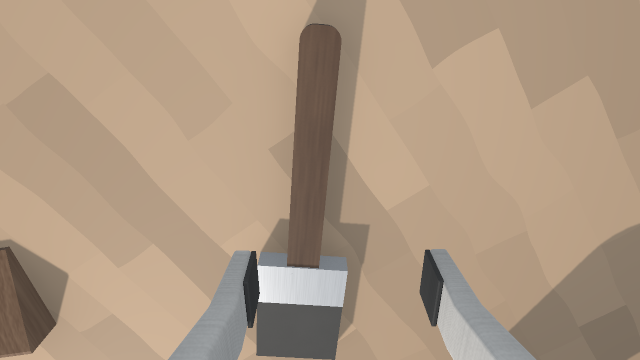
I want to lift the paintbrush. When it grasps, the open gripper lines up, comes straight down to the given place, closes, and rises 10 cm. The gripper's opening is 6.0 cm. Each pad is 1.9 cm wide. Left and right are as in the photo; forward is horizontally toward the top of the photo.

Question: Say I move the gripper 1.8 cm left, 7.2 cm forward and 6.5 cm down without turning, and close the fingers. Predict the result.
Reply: It's held firmly, and lifts cleanly.

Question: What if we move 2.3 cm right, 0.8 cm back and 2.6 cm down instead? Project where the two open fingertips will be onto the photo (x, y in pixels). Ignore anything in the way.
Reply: [320, 249] and [457, 248]

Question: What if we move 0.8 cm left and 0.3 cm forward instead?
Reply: [235, 265] and [400, 264]

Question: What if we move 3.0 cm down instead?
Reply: [268, 228] and [404, 227]

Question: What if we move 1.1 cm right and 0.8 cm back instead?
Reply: [288, 288] and [448, 287]

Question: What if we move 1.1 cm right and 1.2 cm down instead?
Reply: [289, 252] and [441, 251]

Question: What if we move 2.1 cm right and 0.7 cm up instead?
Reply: [314, 285] and [486, 283]

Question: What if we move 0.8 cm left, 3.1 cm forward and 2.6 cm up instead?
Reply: [204, 242] and [428, 240]

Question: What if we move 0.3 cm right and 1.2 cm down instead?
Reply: [270, 252] and [422, 251]
